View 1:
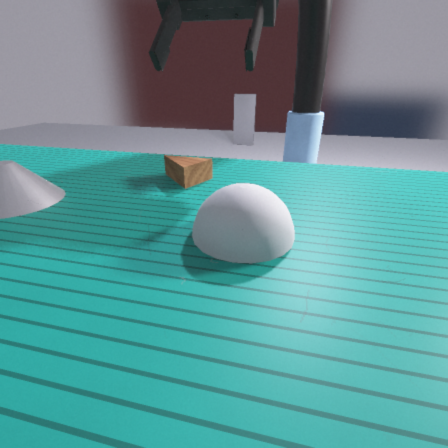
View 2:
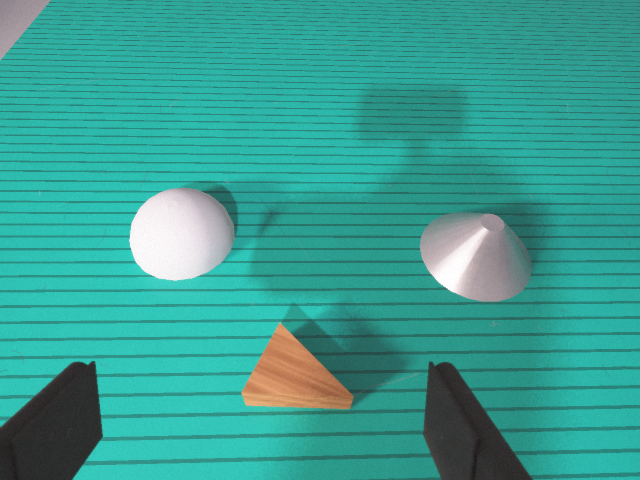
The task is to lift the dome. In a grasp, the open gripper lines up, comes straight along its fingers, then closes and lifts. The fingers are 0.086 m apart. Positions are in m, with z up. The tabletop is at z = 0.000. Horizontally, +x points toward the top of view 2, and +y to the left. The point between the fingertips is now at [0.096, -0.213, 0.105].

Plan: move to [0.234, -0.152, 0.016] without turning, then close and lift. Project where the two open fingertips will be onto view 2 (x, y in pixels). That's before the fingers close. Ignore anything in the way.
[126, 218] and [264, 220]

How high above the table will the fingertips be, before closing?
0.016 m

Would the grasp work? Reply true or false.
true

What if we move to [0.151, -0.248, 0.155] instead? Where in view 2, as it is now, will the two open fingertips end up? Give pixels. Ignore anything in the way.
[237, 116] and [573, 123]

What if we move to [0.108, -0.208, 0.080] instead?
[127, 385] and [389, 385]

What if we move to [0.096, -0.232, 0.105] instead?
[174, 400] and [496, 399]

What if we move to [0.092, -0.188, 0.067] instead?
[64, 449] and [327, 447]

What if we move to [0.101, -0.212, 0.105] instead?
[102, 383] and [418, 383]

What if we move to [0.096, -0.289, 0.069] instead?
[372, 436] and [621, 435]
